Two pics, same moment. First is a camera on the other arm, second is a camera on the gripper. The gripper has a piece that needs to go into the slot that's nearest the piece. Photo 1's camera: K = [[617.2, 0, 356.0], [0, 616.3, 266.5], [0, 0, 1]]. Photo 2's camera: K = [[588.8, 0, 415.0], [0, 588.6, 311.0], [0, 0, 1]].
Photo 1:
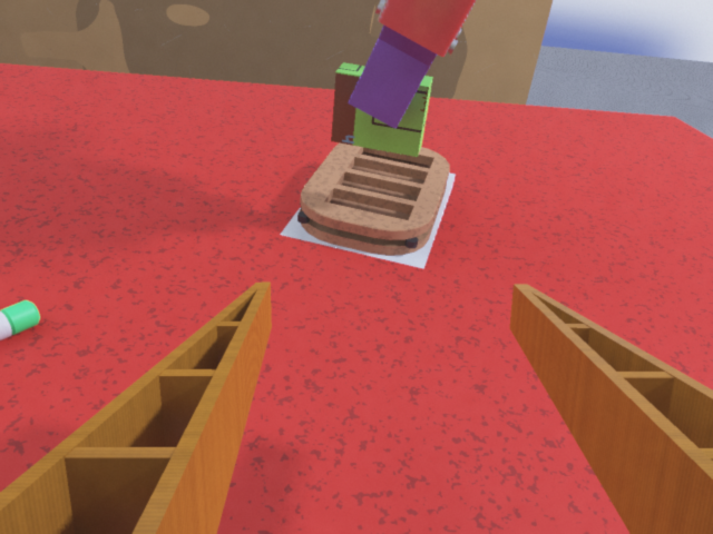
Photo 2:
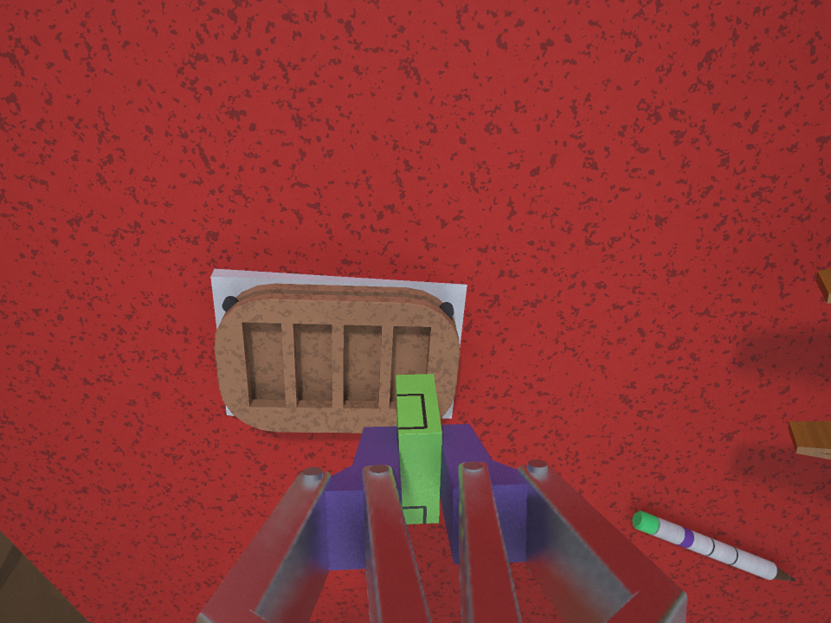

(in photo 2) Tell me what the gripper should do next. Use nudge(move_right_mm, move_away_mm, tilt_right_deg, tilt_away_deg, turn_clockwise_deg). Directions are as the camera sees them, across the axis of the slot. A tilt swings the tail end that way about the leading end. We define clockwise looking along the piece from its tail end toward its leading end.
nudge(-0.3, -0.2, 0, 0, 3)
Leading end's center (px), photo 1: (376, 143)
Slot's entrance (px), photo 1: (369, 203)
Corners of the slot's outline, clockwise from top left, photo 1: (333, 187), (414, 205), (408, 220), (324, 201)
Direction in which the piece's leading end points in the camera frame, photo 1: [-0.09, 0.81, 0.58]
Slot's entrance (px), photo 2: (409, 369)
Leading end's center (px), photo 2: (414, 418)
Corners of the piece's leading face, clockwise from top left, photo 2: (395, 374), (433, 373), (431, 457), (396, 459)
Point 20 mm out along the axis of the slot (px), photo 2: (412, 404)
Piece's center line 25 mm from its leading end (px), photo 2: (419, 475)
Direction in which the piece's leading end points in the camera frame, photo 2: [-0.06, -0.48, 0.87]
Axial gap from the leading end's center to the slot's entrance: 27.0 mm
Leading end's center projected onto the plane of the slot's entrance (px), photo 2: (410, 369)
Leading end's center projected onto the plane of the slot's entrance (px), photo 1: (369, 204)
